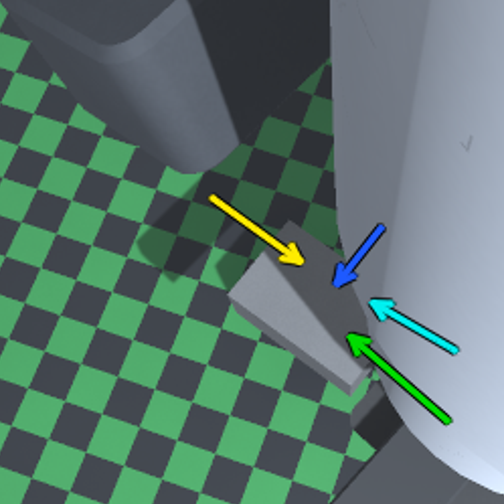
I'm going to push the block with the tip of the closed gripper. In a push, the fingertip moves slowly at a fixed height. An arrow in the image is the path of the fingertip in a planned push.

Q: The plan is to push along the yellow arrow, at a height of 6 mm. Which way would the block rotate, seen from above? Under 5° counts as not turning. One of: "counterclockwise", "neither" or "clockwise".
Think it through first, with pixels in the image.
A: The push goes from [212, 198] to [299, 261].
In the image, it goes mostly right.
The center of mass is at [320, 309].
The push's line passes above the center of mass.
Pushing right, above the center of mass, turns it clockwise.
Answer: clockwise
